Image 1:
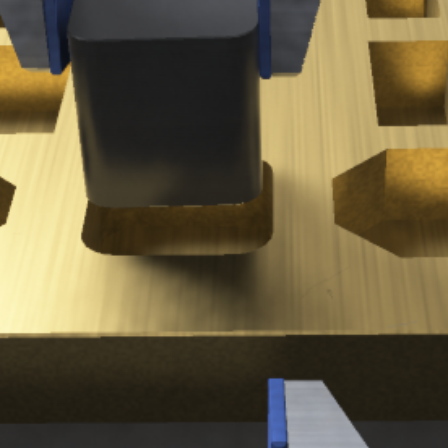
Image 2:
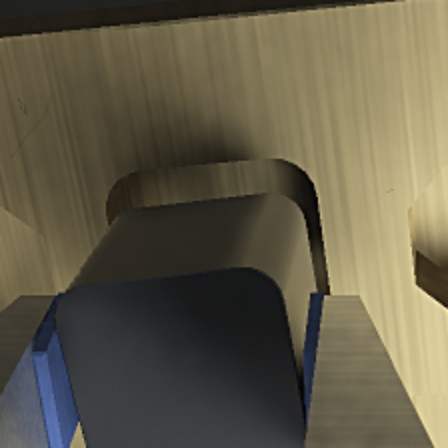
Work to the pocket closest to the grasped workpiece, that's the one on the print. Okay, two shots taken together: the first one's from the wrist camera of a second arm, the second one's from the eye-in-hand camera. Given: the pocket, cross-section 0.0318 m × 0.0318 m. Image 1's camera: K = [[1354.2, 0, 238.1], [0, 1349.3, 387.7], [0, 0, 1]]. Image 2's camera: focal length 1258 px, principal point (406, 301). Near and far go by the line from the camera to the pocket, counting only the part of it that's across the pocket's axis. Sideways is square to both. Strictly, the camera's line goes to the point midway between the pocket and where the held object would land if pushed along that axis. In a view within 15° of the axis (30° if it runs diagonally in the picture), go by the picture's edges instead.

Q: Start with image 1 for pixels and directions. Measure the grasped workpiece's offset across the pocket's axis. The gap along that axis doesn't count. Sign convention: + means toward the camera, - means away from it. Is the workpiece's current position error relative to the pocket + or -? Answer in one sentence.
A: The error is -.
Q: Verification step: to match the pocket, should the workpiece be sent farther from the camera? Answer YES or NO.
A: NO
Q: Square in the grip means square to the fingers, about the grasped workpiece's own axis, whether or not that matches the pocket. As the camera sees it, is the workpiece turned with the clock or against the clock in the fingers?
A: against
